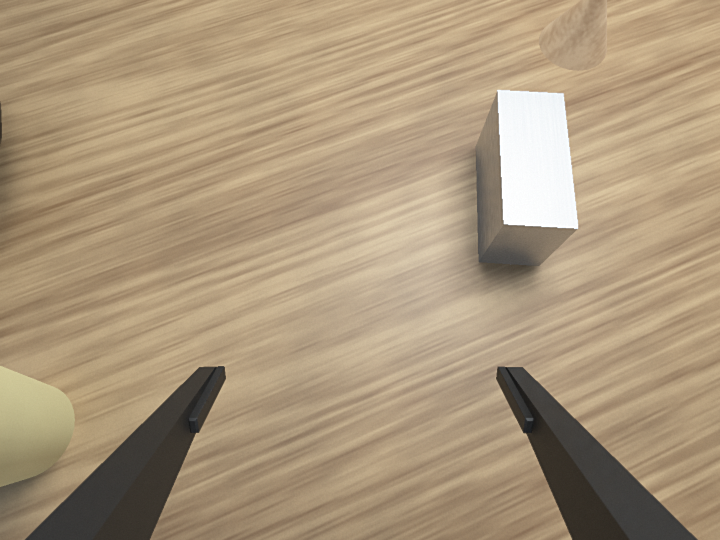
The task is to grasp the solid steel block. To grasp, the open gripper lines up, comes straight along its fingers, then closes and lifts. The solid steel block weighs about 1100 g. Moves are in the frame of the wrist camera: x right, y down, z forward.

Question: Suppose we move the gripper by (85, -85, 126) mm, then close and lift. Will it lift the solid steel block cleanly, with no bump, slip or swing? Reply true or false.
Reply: true
